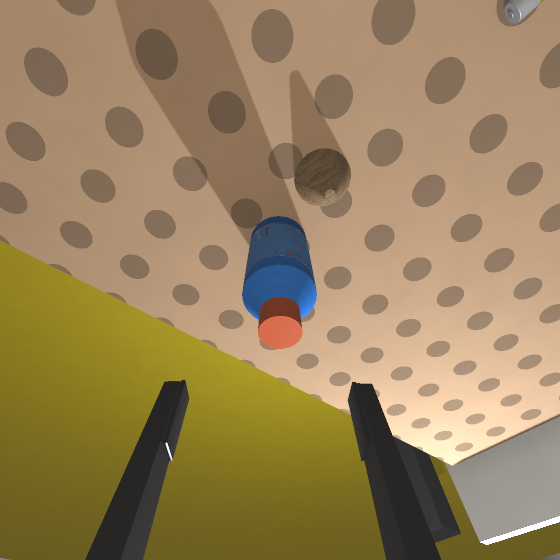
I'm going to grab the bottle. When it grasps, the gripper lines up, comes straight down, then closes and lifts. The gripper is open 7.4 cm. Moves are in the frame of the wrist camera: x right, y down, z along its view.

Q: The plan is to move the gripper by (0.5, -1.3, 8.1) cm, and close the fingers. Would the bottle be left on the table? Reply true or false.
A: true
